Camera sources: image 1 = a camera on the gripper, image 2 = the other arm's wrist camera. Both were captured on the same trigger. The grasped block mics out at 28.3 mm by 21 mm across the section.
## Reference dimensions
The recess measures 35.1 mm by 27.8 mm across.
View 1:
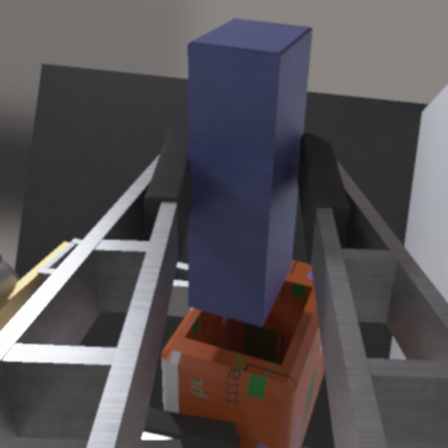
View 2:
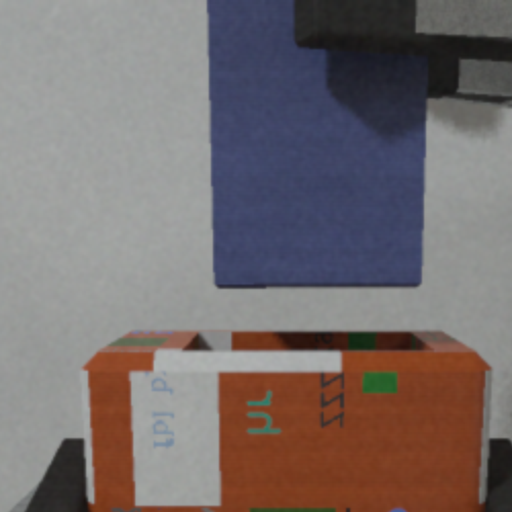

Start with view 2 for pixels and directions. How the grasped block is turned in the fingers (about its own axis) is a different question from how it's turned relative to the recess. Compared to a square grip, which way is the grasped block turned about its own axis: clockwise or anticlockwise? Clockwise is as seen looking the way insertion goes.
clockwise
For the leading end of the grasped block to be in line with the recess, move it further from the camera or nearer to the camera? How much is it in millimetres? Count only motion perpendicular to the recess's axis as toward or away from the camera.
3.0 mm further
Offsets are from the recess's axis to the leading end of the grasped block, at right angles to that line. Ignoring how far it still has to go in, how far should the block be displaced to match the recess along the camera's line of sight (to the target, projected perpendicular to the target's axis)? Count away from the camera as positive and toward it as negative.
+3.0 mm
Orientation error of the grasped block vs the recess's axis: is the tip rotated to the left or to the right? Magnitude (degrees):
0°
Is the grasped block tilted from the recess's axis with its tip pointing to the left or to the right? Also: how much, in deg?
0°
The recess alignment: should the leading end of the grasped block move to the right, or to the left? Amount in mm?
1.3 mm left
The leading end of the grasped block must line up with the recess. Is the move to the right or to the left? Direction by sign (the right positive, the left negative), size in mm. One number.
-1.3
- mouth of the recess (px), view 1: x=252, y=310
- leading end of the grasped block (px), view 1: x=242, y=287
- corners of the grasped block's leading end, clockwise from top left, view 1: x=227, y=254, x=288, y=269, x=260, y=326, x=191, y=307
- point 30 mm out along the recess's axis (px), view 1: x=257, y=222
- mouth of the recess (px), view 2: x=306, y=340
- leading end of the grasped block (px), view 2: x=315, y=285
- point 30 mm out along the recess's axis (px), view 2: x=307, y=130
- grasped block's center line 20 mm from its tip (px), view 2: x=315, y=140
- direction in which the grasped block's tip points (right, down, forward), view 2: [0.01, 0.97, 0.25]
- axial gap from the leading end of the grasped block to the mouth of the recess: 8.4 mm
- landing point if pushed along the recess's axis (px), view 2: x=315, y=342
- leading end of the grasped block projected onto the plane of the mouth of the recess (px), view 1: x=241, y=310
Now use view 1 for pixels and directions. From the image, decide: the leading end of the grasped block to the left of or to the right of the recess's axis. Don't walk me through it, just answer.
left
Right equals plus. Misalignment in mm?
-3.3 mm
